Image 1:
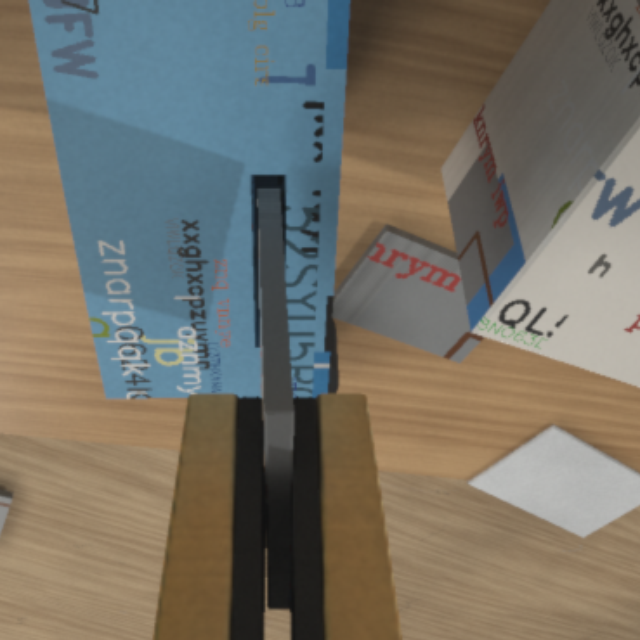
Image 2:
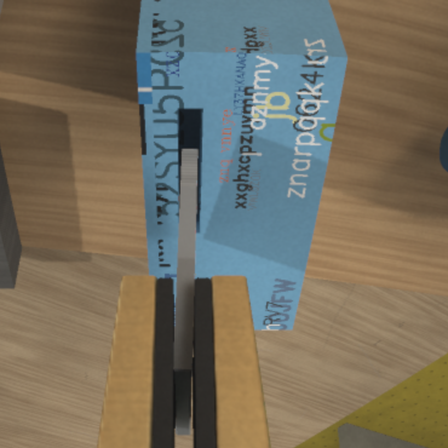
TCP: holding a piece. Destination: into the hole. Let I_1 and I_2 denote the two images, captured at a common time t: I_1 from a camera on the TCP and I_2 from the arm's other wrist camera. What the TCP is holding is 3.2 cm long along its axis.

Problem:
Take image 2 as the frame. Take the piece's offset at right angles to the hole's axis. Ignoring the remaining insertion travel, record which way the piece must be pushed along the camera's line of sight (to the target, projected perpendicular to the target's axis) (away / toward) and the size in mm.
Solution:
Toward, 1 mm

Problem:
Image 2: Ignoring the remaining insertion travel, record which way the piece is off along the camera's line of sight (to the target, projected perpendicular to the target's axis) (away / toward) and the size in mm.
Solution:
Away, 1 mm

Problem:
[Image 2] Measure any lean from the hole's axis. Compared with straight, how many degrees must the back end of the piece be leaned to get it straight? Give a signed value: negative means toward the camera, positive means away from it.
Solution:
-9°

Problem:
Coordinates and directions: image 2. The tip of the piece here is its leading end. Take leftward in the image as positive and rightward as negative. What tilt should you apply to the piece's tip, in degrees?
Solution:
2°

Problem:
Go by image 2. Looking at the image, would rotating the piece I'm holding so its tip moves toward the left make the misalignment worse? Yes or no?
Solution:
No
